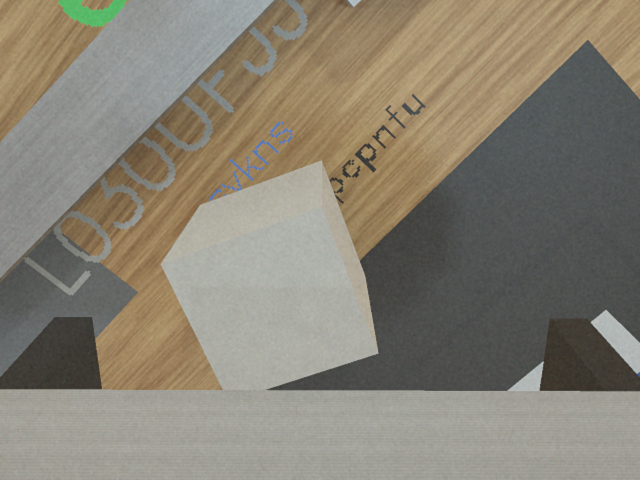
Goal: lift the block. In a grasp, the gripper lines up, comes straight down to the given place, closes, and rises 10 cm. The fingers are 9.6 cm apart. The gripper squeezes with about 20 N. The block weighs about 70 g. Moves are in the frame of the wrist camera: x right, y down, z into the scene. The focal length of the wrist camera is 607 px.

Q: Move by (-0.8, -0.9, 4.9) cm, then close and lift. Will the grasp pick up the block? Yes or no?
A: Yes

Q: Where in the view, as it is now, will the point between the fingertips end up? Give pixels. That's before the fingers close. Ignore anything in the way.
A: (292, 293)

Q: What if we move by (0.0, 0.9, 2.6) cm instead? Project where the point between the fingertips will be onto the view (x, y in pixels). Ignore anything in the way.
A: (320, 370)
